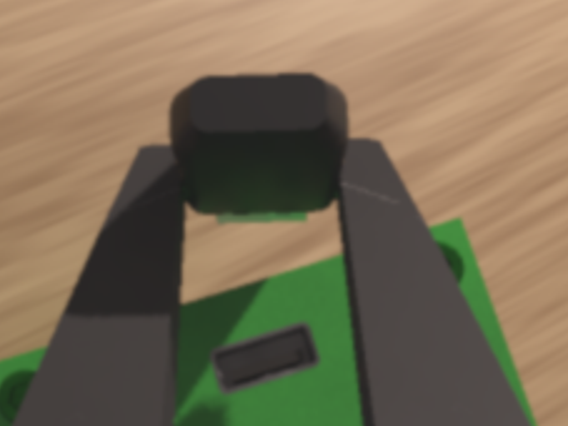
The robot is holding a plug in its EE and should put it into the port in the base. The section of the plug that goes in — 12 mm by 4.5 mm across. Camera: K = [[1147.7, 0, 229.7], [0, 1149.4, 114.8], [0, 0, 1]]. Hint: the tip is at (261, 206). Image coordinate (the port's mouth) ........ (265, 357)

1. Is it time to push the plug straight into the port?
Not yet. Tilt the plug's back end 3 deg down in the image, pivoting on its tip. Roll it 16 deg counterclockwise, as seen from its back end. Shift the plug 19.6 mm down in the image. Then slide it straight in.
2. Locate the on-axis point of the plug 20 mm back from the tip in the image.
(260, 164)
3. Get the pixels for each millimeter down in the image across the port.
8.0
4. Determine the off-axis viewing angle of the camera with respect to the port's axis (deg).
4
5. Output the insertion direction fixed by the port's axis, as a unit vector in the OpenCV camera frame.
[0.02, 0.27, 0.96]
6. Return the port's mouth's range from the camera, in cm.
15.0 cm
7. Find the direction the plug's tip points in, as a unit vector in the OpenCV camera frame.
[0.03, 0.32, 0.95]
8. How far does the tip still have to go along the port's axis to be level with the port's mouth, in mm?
Hard to tell when looking along the axis: about 0 to 8 mm. A look from the side would help.
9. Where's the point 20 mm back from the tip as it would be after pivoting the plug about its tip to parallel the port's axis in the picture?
(261, 173)
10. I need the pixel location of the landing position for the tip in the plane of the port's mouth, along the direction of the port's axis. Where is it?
(261, 206)
